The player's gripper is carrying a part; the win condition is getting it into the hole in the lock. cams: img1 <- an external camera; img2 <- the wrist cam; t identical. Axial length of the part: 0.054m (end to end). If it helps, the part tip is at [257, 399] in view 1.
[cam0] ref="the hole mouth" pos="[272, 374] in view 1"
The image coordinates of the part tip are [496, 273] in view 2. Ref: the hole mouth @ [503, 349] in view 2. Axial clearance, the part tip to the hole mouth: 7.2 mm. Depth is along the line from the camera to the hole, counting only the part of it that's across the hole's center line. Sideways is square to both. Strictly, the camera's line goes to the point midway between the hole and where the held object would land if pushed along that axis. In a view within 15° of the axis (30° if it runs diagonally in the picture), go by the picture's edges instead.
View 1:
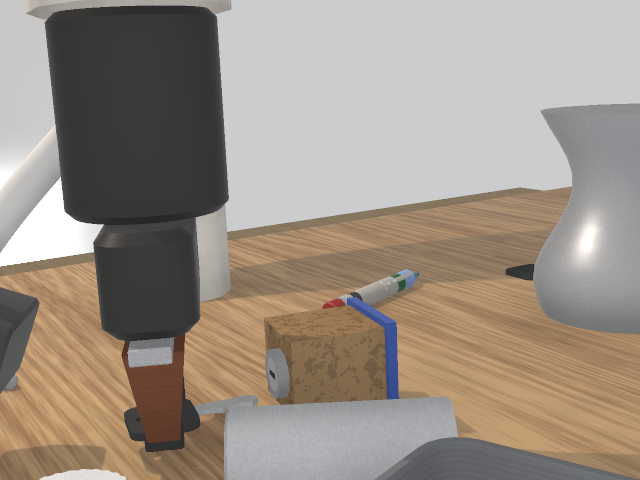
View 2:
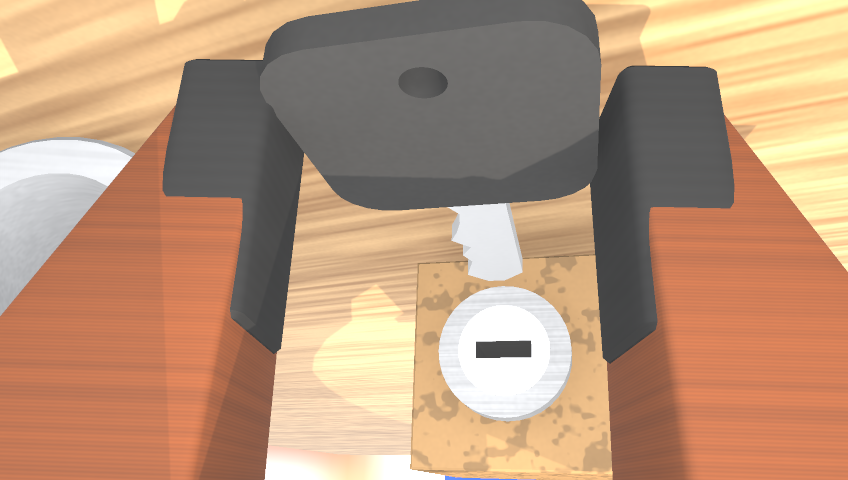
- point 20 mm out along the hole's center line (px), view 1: [225, 382]
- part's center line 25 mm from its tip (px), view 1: [198, 411]
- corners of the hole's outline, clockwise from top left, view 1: [269, 368], [275, 374], [275, 380], [269, 373]
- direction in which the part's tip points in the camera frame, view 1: [0.94, -0.14, 0.32]
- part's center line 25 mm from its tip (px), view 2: [469, 197]
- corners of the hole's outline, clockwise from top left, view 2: [476, 341], [531, 340], [531, 357], [476, 358]
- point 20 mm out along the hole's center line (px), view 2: [485, 315]
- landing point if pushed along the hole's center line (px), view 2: [502, 288]
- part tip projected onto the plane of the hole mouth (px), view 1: [273, 396]
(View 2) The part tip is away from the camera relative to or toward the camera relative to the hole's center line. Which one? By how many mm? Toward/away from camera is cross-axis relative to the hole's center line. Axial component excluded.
9.2 mm away
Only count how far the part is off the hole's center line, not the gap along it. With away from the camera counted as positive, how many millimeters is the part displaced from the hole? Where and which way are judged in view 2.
9.2 mm
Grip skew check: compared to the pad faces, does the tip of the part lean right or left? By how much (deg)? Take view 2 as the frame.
12° right
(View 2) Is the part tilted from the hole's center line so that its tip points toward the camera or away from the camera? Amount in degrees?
1° toward
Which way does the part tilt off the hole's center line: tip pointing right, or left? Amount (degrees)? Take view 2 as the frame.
1° left
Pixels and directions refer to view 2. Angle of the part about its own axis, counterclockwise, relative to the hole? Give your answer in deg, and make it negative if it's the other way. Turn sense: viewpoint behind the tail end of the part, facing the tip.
0
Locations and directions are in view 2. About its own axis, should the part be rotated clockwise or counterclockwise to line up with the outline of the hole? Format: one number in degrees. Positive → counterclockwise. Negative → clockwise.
0
